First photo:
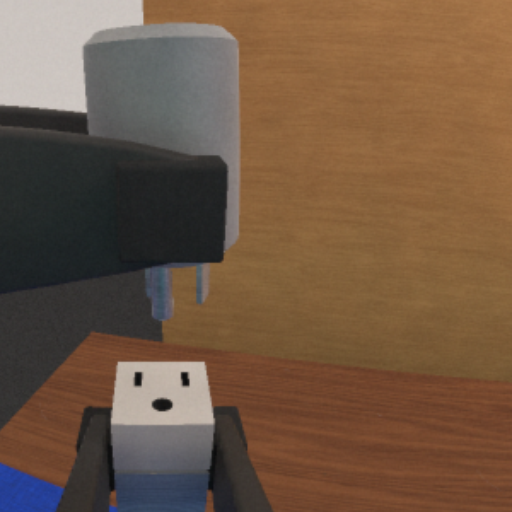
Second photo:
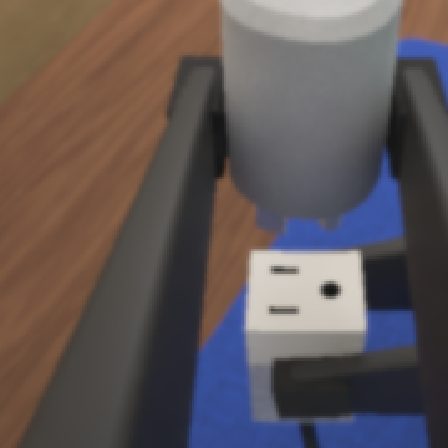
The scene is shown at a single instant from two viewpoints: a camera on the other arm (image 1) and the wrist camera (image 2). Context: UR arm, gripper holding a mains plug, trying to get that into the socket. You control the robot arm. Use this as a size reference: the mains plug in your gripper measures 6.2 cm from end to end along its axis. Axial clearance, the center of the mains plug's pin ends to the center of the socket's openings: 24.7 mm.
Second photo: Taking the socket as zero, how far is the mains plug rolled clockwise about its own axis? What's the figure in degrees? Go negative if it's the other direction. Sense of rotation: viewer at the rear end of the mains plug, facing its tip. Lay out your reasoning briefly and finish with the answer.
Across its tip, its midline runs from (269,206) to (340,227)
Matched to the socket, that would run from (266,216) to (341,217)
So it's rolled about 21° clockwise
=> 21
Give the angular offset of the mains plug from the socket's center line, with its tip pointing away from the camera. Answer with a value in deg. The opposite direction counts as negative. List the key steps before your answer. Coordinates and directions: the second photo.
Tip at (304,217)
50 mm back along its center line: (310,34)
If it were straight, that would be at (308,27)
The difference has a component of 6.7 px towards the camera
At about 2.94 px/mm, that's 6.7 / 2.94 = 2.3 mm
Its rear end leans asin(2.3 / 50) = 3° that way, so its tip points away from the camera
=> 3
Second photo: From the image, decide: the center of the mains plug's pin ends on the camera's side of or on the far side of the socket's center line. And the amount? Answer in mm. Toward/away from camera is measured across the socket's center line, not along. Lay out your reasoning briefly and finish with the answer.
The second photo: tip at (304,217), socket at (305,290)
The first photo: tip at (171,305), socket at (161,390)
Let g be the gap along the axis, d the offset away from the second photo's camera, and s the offset to the right in the second photo
s ≈ -0.7 mm
In the second photo it looks 16.5 mm out along the axis: 0.6 g + 0.8 d = 16.5
In the first photo it looks 20.1 mm out along the axis: 0.8 g - 0.6 s = 20.1
Solving: g = 24.6 mm, d = 2.2 mm
=> Far side, 2.2 mm
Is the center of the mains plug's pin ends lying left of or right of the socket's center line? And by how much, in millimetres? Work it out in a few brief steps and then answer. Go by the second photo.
Tip at (304,217), socket at (305,290)
Gap along the axis ≈ 24.7 mm
Pushed straight in, it lands at (303,283)
Its miss has a component of 2.9 px left
Scale that way ≈ 4.19 px/mm
Offset = 2.9 / 4.19 = 0.7 mm
=> Left, 0.7 mm
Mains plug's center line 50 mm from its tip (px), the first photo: (163,87)
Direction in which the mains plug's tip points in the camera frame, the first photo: [0.05, 0.90, 0.43]
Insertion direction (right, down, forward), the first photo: [0.00, 0.90, 0.43]
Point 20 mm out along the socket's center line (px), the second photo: (307,237)
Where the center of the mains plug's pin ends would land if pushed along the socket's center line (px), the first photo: (169,389)
